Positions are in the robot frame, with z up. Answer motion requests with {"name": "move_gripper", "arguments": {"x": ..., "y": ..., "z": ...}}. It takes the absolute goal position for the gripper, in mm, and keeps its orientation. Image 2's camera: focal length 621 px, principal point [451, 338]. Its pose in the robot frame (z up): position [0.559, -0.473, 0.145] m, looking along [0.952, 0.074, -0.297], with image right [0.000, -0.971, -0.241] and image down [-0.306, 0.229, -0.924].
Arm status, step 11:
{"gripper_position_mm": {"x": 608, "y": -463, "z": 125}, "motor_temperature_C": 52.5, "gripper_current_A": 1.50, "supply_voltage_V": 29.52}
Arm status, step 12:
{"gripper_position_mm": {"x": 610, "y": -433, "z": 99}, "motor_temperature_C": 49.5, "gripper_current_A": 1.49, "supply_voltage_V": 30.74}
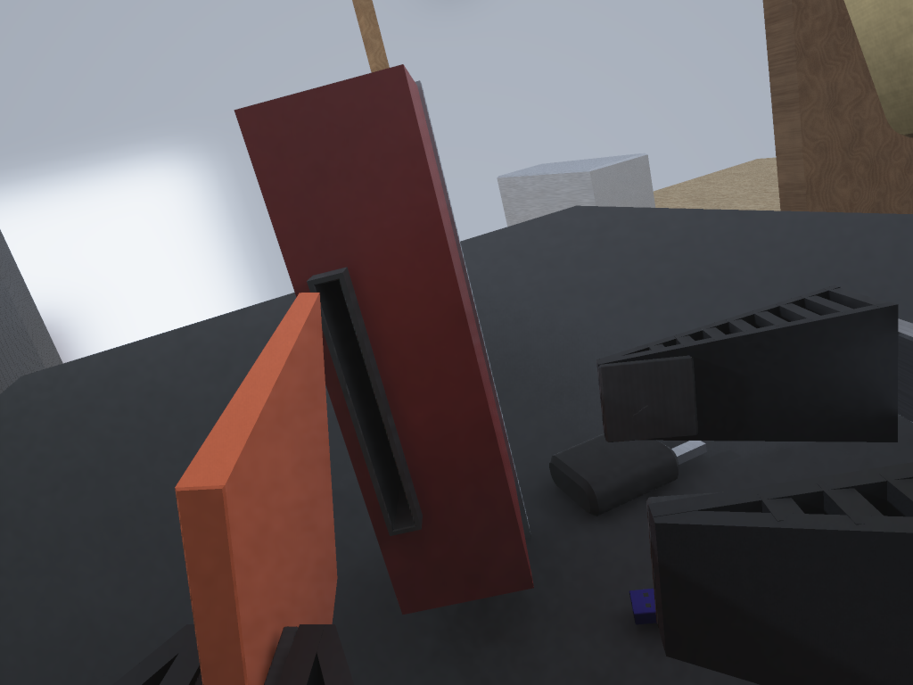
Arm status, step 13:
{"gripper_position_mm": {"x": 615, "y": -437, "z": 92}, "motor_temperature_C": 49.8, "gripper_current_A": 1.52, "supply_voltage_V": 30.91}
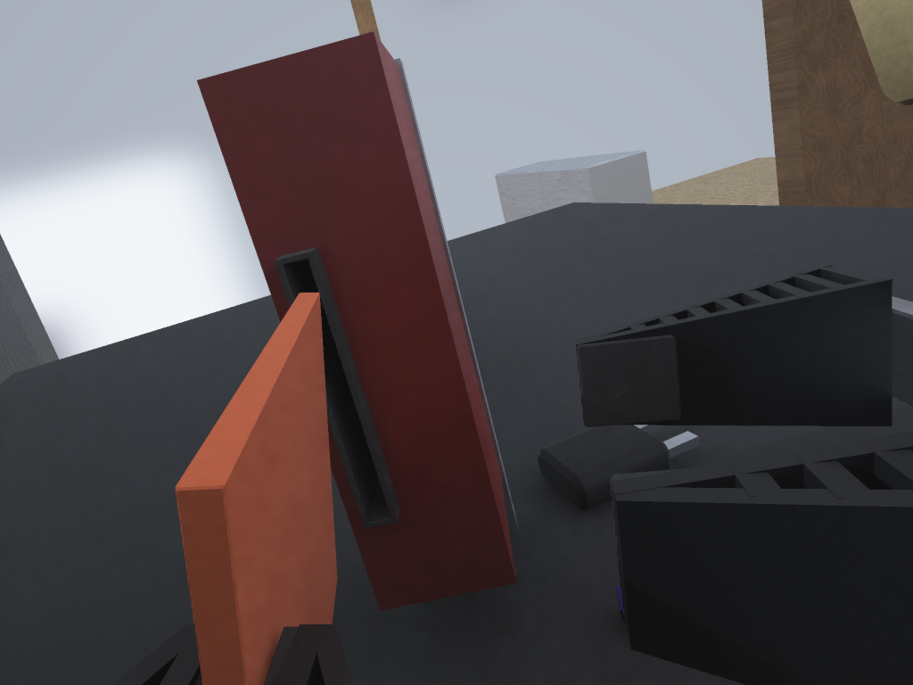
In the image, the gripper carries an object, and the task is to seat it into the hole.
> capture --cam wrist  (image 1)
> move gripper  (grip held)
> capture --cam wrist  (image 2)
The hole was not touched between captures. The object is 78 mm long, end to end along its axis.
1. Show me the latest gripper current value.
1.52 A
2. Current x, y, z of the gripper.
{"x": 615, "y": -437, "z": 92}
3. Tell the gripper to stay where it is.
{"name": "move_gripper", "arguments": {"x": 615, "y": -437, "z": 92}}
